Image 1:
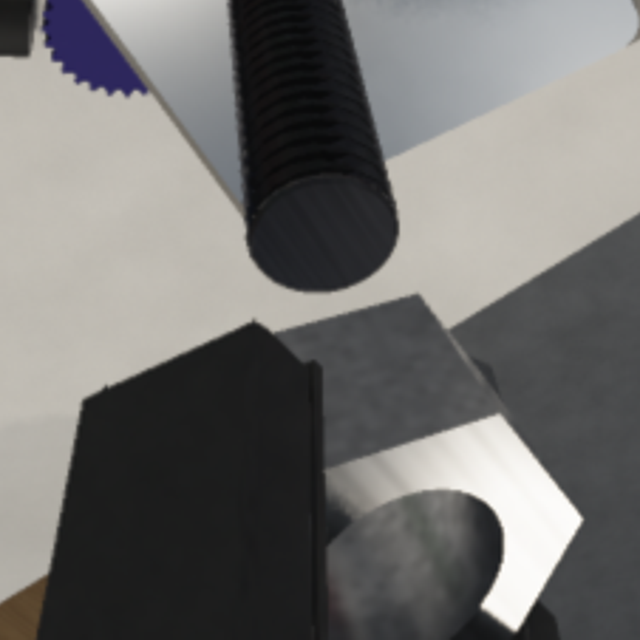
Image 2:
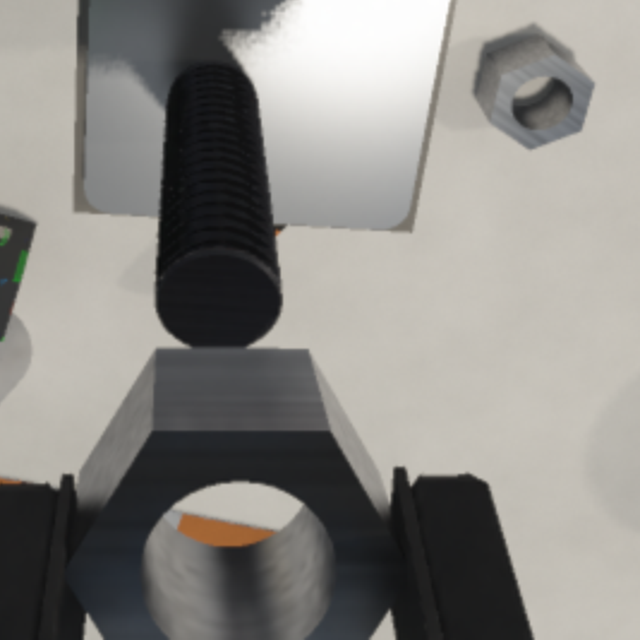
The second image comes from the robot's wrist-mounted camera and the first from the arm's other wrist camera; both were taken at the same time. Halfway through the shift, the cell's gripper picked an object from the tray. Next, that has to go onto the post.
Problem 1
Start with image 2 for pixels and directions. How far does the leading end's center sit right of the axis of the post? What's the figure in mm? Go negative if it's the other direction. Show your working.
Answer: Leading end at (229, 469), post at (218, 304)
Gap along the axis ≈ 20.8 mm
Pushed straight on, it lands at (224, 319)
Its miss has a component of 4.7 px right
Scale that way ≈ 8.34 px/mm
Offset = 4.7 / 8.34 = 0.6 mm
Answer: +0.6

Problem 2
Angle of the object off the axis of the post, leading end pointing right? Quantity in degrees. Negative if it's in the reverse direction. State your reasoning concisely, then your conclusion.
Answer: Leading end at (229, 469)
10 mm back along its center line: (235, 542)
If it were straight, that would be at (233, 566)
The difference has a component of 3.4 px right
At about 11.33 px/mm, that's 3.4 / 11.33 = 0.3 mm
Its tail end leans asin(0.3 / 10) = 2° that way, so its leading end points left
Answer: -2

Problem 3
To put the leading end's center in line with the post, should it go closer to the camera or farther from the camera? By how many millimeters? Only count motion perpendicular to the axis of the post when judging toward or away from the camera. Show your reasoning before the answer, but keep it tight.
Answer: Image 2: leading end at (229, 469), post at (218, 304)
Image 1: leading end at (336, 438), post at (324, 239)
Let g be the gap along the axis, d the offset away from image 2's camera, and s the offset to the right in image 2
s ≈ 0.6 mm
In image 2 it looks 15.4 mm out along the axis: 0.65 g + 0.76 d = 15.4
In image 1 it looks -1.8 mm across the axis (right is positive): -0.9 d + 0.43 s = -1.8
Solving: g = 21.0 mm, d = 2.3 mm
Answer: 2.3 mm closer

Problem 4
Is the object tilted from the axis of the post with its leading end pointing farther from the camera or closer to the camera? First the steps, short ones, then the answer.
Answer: Leading end at (229, 469)
10 mm back along its center line: (235, 542)
If it were straight, that would be at (233, 566)
The difference has a component of 20.4 px closer to the camera
At about 7.93 px/mm, that's 20.4 / 7.93 = 2.6 mm
Its tail end leans asin(2.6 / 10) = 15° that way, so its leading end points farther from the camera
Answer: Farther
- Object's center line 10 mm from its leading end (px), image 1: (384, 540)
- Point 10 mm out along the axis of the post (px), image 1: (338, 318)
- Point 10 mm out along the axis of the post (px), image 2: (220, 368)
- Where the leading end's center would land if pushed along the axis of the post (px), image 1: (308, 254)

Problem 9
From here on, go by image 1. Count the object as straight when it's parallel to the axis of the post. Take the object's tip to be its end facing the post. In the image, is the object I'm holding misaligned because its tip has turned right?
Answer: No

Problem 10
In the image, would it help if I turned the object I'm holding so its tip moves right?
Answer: Yes
